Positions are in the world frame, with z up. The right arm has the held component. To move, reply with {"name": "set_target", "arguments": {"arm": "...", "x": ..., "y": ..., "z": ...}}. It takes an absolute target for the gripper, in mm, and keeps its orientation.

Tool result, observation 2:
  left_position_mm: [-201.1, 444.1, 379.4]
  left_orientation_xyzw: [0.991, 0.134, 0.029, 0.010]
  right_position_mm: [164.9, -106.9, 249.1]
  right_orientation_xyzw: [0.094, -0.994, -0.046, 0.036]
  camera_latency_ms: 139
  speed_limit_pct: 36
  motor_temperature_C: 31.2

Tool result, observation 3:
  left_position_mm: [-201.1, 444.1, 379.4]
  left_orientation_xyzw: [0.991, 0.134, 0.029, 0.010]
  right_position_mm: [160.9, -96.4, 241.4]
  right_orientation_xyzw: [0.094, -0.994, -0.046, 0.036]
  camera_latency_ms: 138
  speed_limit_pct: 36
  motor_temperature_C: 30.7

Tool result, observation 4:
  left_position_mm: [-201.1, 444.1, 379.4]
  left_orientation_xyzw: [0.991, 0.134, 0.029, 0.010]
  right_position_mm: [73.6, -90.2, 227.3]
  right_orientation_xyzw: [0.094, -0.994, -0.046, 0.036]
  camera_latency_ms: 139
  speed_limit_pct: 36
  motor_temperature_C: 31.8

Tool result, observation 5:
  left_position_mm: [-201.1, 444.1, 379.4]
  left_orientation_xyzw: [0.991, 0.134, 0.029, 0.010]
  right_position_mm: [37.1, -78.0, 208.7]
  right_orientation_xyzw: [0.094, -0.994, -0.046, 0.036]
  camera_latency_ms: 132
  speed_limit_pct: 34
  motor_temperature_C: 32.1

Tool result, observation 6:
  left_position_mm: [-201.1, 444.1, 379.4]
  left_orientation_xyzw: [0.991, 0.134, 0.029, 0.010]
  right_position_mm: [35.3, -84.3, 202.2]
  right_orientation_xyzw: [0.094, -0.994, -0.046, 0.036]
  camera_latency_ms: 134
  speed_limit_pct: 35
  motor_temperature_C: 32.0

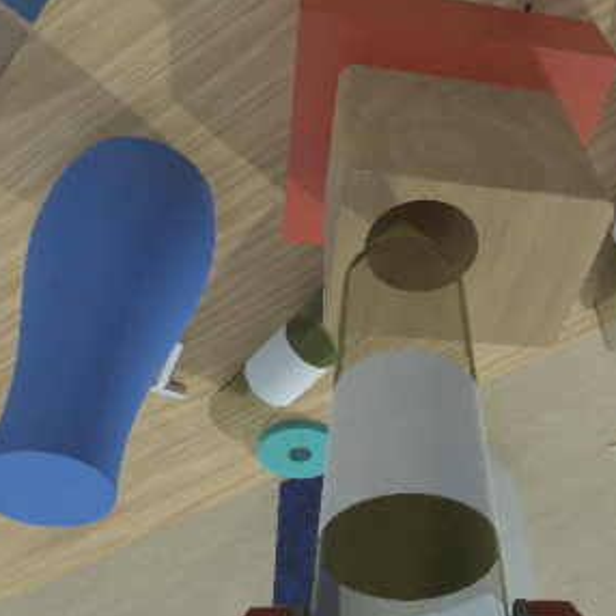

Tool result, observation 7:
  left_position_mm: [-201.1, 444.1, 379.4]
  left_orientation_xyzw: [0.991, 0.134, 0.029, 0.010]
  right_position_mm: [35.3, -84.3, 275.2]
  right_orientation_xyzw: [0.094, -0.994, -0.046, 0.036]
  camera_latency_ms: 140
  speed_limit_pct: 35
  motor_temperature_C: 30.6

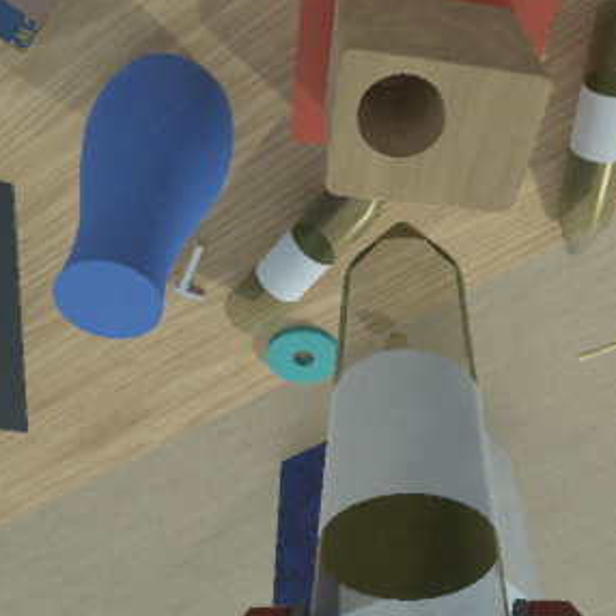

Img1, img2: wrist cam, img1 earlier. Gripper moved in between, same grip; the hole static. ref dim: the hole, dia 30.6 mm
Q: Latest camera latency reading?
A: 140 ms
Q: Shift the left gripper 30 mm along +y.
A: {"name": "set_target", "arguments": {"arm": "left", "x": -201.1, "y": 474.1, "z": 379.4}}
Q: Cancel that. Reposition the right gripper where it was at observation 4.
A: {"name": "set_target", "arguments": {"arm": "right", "x": 73.6, "y": -90.2, "z": 227.3}}
